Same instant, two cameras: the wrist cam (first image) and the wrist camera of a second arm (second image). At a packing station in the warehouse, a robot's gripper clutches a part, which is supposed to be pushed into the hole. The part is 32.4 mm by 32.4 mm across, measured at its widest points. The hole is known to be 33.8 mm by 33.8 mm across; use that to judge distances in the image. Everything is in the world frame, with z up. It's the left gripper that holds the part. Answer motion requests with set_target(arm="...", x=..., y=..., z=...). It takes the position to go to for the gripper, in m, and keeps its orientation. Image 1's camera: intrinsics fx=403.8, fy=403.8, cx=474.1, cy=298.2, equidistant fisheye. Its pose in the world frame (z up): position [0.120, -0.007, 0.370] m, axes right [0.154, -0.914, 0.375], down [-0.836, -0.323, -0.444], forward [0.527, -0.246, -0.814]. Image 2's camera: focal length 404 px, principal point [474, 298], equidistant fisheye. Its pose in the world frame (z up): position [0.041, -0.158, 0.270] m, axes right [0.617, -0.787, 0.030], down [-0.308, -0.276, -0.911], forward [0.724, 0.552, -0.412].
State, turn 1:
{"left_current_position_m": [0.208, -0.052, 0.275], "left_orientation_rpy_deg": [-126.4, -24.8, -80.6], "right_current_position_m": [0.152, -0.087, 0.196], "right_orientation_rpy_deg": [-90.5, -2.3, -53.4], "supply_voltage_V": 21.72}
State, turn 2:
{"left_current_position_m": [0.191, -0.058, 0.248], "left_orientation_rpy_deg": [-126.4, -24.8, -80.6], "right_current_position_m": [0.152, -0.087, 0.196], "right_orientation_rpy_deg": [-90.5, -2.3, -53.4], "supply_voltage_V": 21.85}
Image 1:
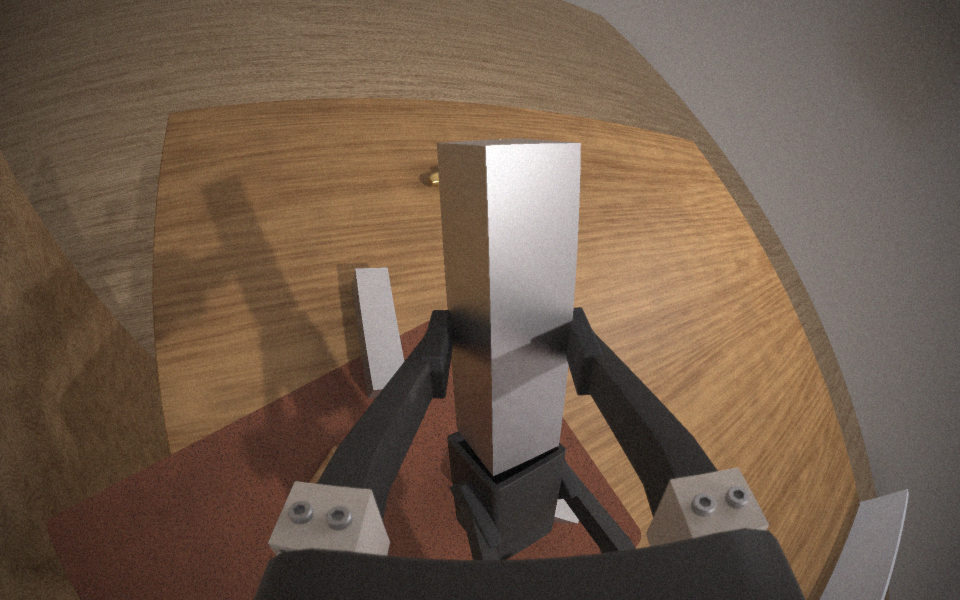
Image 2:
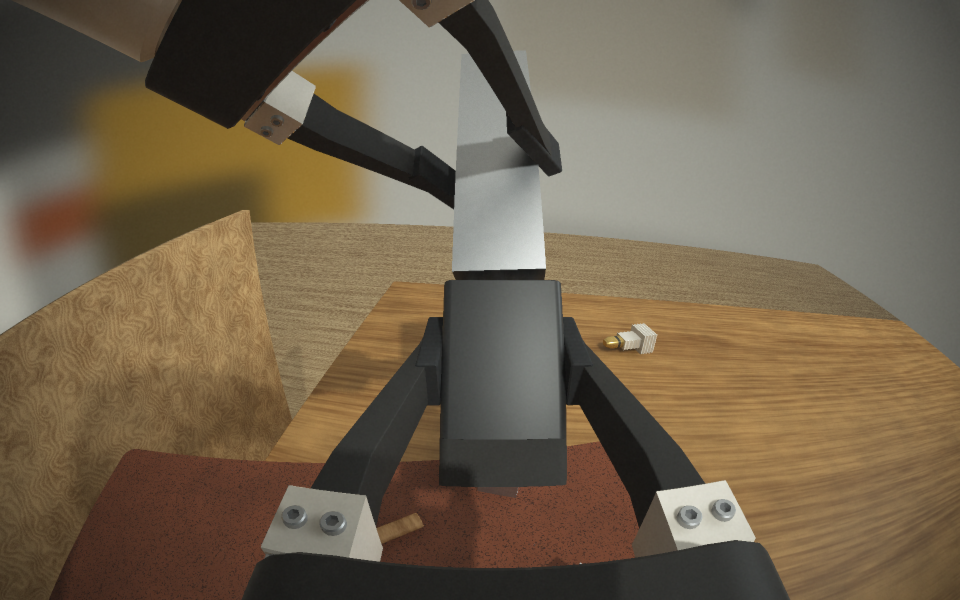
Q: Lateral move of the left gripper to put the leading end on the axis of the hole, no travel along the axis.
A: set_target(arm="left", x=0.191, y=-0.058, z=0.248)

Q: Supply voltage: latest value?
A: 21.85 V
